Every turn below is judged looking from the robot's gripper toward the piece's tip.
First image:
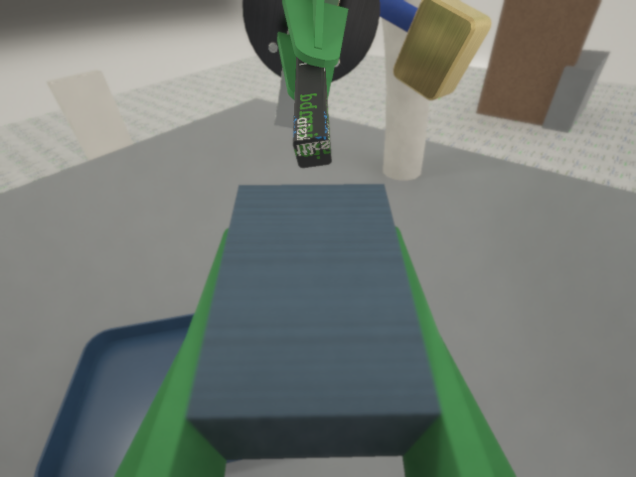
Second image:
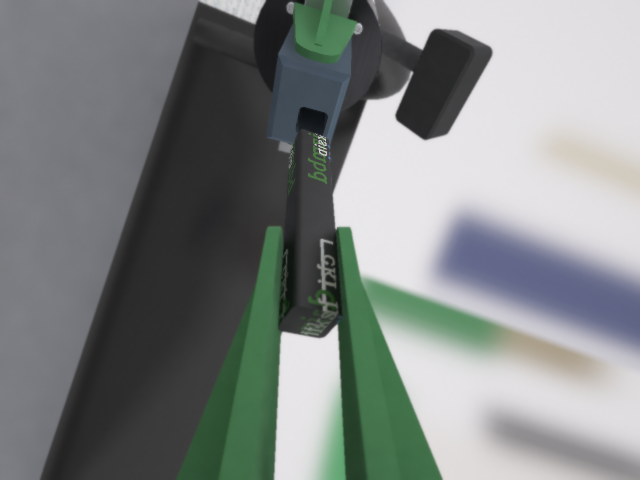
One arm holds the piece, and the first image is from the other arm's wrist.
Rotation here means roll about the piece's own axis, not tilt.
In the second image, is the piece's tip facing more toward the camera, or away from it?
Away
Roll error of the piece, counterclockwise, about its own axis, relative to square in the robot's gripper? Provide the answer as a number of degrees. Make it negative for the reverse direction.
-22
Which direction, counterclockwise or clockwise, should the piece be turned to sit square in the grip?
Counterclockwise
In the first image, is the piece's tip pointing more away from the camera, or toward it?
Toward
